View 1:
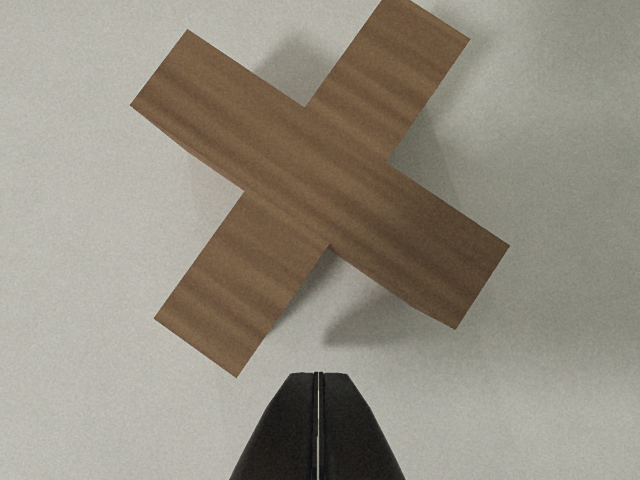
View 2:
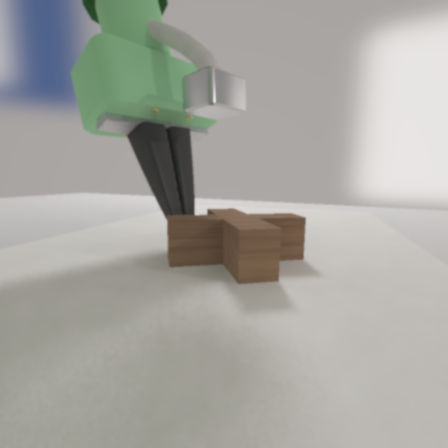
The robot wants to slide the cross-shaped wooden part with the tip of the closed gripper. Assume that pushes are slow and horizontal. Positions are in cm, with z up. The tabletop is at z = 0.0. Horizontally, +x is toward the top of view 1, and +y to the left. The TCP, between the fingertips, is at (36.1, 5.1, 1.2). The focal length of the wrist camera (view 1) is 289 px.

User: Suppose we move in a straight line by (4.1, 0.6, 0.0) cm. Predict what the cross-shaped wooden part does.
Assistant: It slides, and turns clockwise by about 15° (seen from above).
